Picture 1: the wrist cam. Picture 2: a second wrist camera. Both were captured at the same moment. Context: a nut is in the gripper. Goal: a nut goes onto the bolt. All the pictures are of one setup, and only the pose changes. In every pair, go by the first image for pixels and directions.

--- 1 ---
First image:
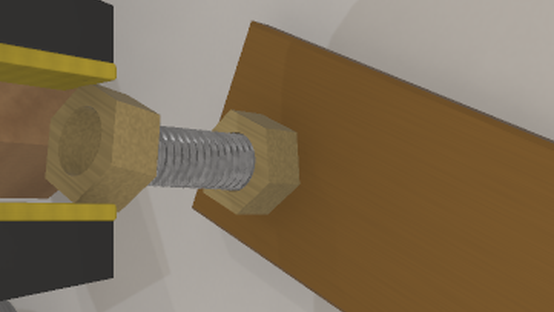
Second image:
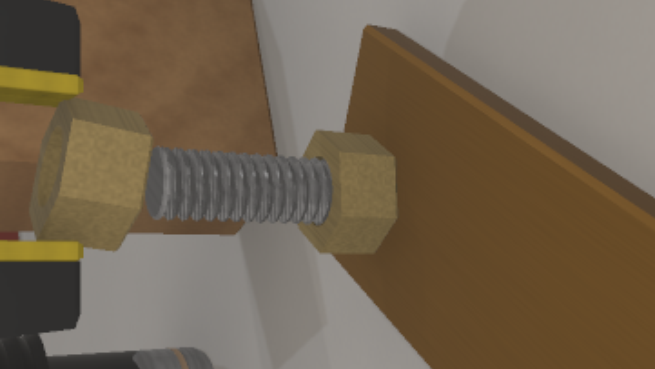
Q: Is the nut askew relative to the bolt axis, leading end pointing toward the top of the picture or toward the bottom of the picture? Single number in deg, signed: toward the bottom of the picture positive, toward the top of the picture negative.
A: 9
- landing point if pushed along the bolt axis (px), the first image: (138, 154)

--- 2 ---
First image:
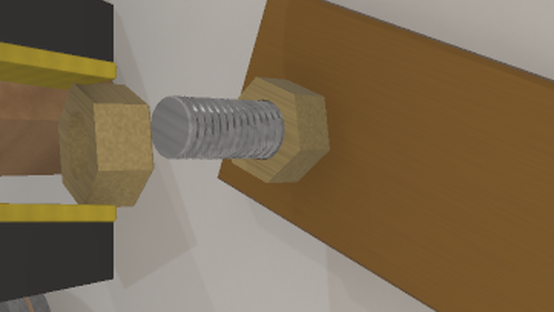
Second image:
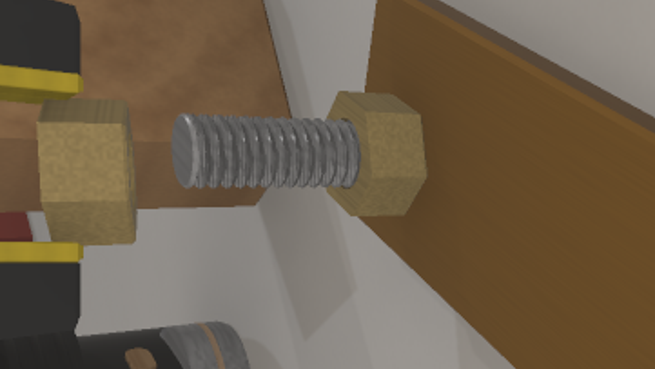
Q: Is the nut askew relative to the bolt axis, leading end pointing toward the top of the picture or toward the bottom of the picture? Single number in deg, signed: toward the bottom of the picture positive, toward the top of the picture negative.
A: -1
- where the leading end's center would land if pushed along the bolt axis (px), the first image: (156, 145)
